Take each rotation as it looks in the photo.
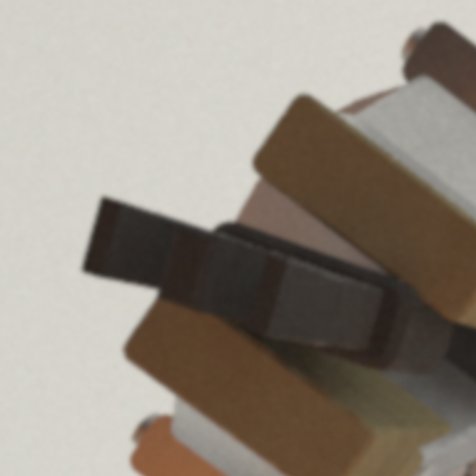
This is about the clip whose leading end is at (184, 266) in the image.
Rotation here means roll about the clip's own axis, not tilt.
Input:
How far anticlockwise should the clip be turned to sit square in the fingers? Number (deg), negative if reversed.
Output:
-18
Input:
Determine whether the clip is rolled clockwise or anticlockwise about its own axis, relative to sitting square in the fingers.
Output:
Anticlockwise
